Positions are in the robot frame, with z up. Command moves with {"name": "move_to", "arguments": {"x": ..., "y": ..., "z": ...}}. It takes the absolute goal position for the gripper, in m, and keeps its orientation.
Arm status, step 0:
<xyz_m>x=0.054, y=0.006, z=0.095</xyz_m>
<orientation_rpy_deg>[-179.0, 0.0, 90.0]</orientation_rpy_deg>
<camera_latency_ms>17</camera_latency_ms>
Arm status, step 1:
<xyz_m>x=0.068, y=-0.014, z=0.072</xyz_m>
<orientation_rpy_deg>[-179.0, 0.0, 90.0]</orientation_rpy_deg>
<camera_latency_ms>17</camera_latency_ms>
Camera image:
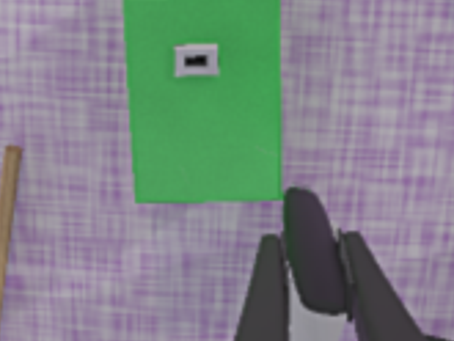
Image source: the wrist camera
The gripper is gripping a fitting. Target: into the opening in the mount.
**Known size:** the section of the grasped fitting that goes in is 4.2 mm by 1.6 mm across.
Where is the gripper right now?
x=0.068, y=-0.014, z=0.072
